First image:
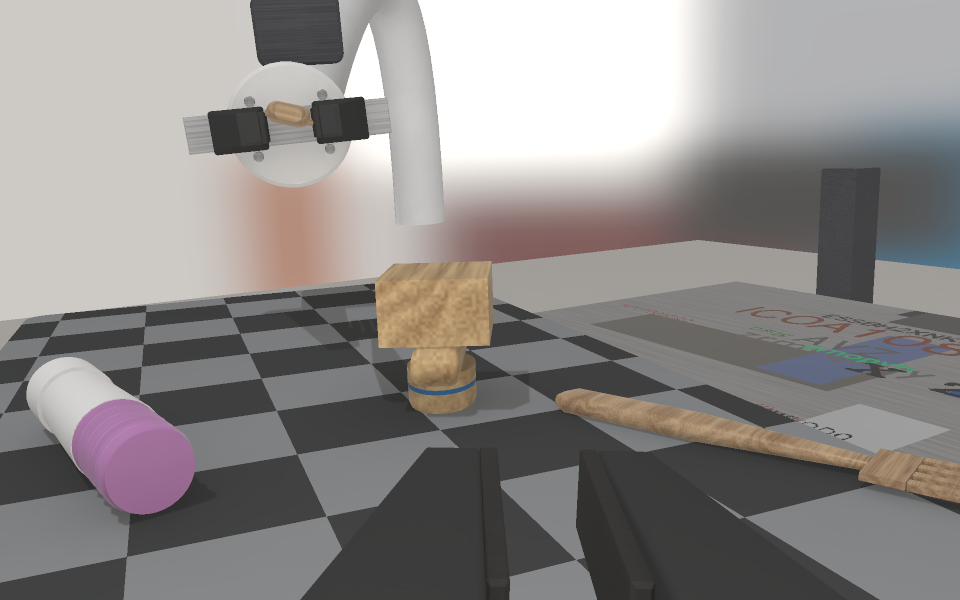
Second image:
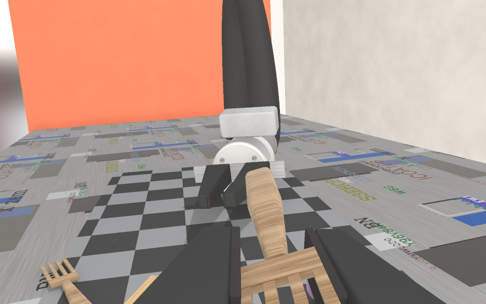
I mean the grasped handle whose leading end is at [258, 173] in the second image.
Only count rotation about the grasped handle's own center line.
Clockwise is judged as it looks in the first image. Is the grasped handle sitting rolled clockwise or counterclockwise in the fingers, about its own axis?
Clockwise
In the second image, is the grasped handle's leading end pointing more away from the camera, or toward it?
Away
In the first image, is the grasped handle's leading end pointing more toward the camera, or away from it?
Toward
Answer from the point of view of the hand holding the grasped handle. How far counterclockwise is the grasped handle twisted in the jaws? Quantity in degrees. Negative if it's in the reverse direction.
18.0
